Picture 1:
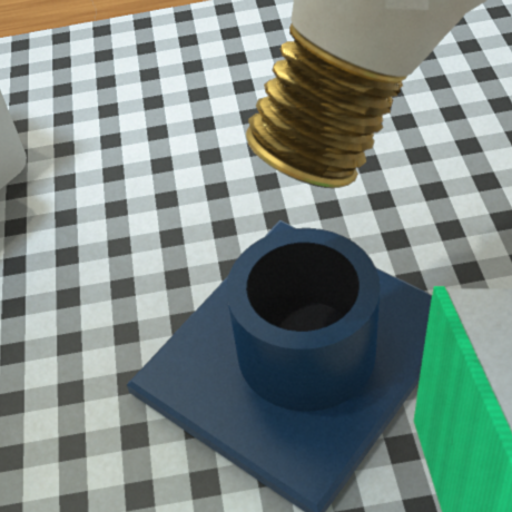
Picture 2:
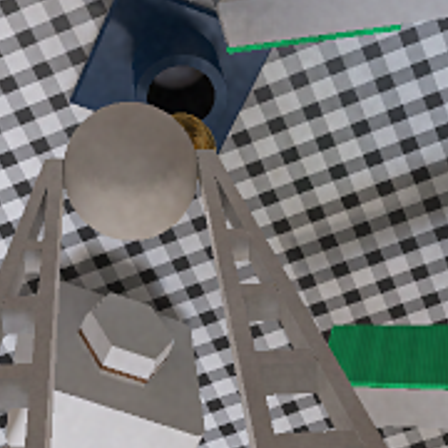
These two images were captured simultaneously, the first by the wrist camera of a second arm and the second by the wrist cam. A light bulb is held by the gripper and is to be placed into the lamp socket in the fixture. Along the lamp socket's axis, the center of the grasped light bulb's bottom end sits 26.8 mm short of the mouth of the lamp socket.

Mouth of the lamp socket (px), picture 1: (302, 284)
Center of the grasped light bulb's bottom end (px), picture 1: (299, 157)
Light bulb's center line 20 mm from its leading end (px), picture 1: (362, 22)
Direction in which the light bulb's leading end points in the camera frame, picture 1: [-0.35, 0.79, 0.51]
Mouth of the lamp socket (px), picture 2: (181, 96)
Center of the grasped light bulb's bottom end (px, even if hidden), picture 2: (183, 148)
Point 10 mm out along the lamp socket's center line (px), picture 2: (184, 114)
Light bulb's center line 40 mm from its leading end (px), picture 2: (121, 173)
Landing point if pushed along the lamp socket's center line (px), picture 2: (174, 96)
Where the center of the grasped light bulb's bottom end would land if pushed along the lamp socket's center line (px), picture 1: (305, 276)
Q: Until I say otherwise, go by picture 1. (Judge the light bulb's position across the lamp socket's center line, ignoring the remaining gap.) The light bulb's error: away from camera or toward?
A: Away from the camera.
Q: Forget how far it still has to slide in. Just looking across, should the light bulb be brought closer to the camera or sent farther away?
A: closer
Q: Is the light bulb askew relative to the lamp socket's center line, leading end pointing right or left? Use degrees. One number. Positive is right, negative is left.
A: -26
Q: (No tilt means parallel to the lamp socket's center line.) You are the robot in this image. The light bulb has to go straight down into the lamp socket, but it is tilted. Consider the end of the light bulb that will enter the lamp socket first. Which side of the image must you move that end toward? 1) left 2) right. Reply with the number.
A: 2
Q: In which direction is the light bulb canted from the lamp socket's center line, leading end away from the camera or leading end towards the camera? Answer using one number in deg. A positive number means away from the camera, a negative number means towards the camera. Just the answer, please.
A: -19
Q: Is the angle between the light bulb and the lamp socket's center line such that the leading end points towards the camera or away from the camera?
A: Towards
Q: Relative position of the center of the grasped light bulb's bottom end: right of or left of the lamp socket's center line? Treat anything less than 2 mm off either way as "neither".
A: neither
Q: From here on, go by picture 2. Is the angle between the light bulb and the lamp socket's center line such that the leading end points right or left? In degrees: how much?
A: Right, 19°
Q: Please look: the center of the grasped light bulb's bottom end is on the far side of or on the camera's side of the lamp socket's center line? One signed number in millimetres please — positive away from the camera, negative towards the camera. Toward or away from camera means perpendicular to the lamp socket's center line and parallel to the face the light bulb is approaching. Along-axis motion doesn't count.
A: -0.4
